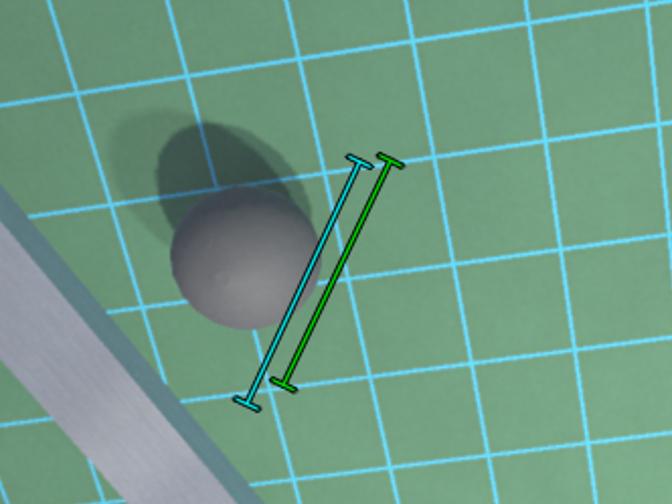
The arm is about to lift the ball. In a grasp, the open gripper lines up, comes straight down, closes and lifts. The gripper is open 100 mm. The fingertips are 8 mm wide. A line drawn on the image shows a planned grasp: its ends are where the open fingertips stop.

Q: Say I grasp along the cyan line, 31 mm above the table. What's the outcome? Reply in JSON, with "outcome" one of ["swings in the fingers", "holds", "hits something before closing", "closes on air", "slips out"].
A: {"outcome": "slips out"}
